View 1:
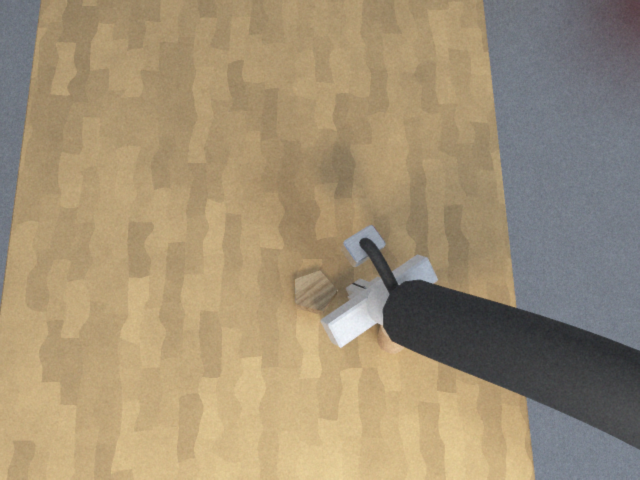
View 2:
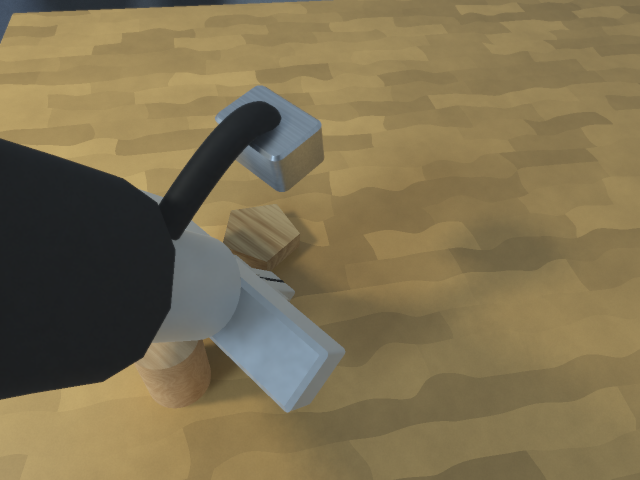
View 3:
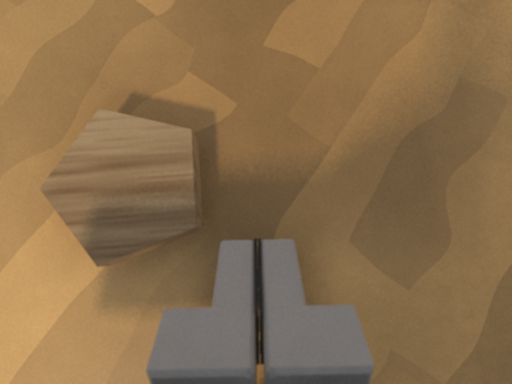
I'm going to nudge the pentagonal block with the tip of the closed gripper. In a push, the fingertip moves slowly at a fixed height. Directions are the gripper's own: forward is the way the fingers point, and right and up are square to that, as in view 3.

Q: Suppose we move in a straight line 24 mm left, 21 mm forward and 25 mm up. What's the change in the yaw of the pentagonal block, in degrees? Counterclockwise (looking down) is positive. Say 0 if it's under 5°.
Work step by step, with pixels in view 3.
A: The push goes from [257, 263] to [187, 168].
In view 3, it goes mostly up.
The center of mass is at [132, 185].
The push's line passes right of the center of mass.
Pushing up, right of the center of mass, turns it counterclockwise.
Answer: 25

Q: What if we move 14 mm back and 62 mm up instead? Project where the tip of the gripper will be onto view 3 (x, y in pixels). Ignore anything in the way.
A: [253, 74]
